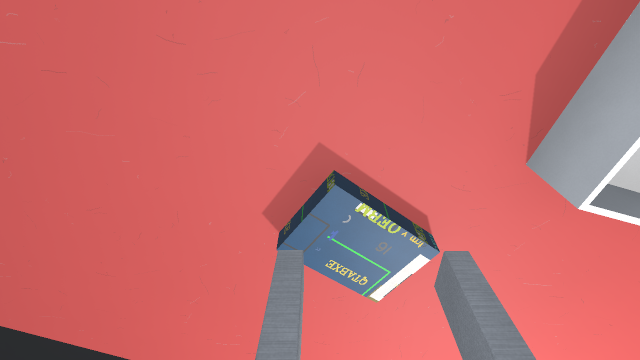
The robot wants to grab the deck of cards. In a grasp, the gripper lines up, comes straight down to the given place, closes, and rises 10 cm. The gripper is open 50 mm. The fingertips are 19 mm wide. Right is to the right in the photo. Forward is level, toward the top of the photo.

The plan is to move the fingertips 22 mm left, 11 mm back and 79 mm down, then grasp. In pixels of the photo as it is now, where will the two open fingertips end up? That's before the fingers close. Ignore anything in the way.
[272, 182] and [356, 183]

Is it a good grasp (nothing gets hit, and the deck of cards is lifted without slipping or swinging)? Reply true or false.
false
